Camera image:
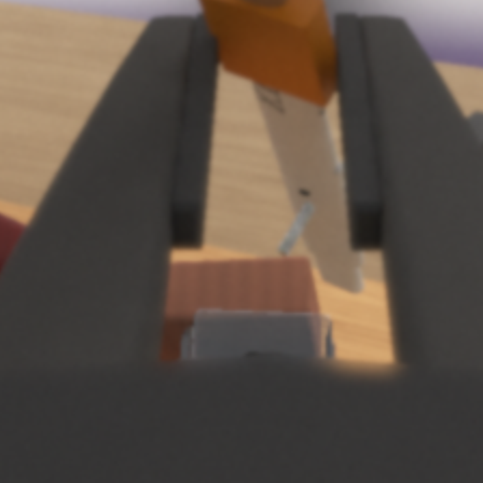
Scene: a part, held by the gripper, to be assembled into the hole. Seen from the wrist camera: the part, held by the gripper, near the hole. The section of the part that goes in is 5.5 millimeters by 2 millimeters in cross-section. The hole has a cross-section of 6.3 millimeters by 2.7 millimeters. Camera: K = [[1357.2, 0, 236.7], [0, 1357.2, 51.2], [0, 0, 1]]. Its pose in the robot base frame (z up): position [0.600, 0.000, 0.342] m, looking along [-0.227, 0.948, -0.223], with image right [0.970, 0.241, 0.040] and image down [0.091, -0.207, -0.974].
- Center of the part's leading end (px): (342, 281)
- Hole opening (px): (263, 363)
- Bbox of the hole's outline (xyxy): [239, 353, 286, 374]
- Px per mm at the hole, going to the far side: 7.3
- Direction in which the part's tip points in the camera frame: [0.20, 0.59, 0.78]
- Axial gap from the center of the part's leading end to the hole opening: 25.7 mm
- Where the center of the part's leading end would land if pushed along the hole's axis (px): (319, 359)

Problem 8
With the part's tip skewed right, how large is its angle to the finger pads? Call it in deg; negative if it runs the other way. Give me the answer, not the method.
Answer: 10

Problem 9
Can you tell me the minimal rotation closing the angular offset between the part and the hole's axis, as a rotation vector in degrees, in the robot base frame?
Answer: [1, 11, 10]

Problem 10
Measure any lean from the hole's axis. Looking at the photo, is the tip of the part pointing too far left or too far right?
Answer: It's pointing too far right.

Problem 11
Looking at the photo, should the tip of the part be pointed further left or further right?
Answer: It should be pointed further left.

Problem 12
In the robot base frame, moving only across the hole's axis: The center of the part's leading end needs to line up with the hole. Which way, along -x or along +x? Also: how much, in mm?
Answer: -x, 6.9 mm

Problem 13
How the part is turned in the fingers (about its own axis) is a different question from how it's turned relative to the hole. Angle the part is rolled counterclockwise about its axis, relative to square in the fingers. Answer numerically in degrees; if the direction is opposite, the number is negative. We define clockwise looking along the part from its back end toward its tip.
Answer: -29

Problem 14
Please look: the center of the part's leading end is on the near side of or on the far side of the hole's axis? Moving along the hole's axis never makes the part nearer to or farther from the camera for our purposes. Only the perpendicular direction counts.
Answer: Far side

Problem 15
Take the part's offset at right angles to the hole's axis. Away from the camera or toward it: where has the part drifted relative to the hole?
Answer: Away from it

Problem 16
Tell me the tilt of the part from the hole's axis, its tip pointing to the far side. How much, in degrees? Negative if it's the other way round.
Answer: 0

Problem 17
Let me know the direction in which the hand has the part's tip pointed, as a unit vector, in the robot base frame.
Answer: [0.07, 0.66, -0.74]

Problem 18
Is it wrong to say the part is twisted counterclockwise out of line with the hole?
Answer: Yes

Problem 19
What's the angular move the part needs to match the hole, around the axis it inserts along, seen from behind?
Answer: 29 degrees counterclockwise
